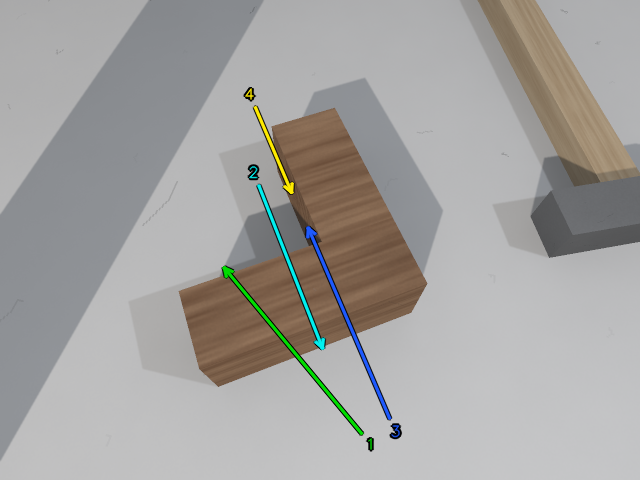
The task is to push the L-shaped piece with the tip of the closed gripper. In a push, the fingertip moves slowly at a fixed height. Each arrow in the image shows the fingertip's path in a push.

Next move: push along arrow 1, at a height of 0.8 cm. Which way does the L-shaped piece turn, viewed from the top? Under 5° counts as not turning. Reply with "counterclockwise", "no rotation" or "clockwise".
clockwise
